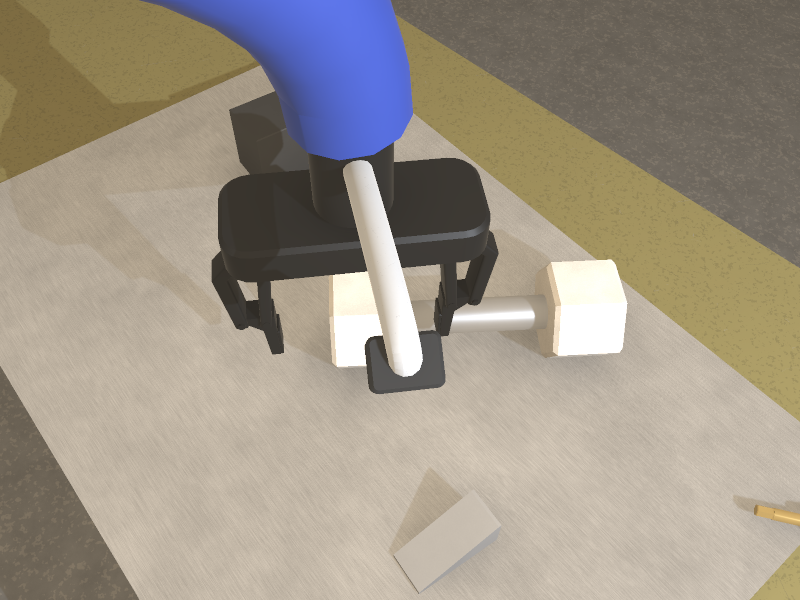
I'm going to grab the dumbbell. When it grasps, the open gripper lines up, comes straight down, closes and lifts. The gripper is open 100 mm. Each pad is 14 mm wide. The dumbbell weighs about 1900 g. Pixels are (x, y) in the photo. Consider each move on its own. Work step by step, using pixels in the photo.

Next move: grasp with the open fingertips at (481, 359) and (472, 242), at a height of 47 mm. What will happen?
Way in: clear.
Between the pads: nothing. They close 3 mm short of it.
Answer: The fingers miss it, and close on air.

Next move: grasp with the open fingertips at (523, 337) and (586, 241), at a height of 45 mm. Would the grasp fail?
Way in: clear.
The fingers overlap it by 19 mm from their tips.
They meet a corner or a slope.
That's too steep for friction to hold.
Answer: Yes.
